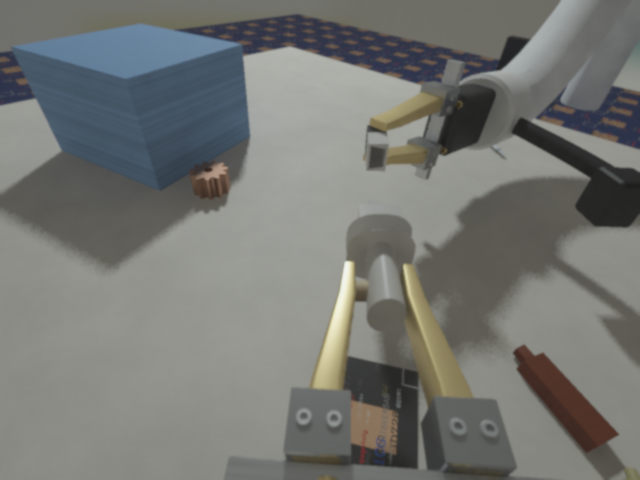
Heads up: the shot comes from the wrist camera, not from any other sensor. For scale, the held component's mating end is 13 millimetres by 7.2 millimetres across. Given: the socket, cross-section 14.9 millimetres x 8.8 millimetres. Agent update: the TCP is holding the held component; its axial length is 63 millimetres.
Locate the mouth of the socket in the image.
(377, 157)
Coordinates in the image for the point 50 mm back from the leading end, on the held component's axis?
(383, 287)
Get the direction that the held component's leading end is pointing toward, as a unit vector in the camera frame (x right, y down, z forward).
[0.04, -0.70, 0.71]
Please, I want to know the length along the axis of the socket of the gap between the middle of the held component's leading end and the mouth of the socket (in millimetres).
41.8 mm
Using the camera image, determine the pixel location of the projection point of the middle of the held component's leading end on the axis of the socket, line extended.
(382, 200)
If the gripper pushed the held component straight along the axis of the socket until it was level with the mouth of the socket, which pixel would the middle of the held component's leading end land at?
(371, 166)
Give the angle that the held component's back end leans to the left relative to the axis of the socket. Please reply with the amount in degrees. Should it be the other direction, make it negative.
-0.8
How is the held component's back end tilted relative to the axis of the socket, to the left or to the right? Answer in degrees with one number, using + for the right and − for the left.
+0.8
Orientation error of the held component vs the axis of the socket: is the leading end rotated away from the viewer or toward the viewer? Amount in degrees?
Toward, 2.1 deg
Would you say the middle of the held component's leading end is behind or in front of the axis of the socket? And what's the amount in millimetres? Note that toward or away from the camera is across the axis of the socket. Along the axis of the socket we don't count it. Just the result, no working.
Behind, 4.9 mm
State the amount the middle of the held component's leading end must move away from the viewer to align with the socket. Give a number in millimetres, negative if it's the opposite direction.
-4.9
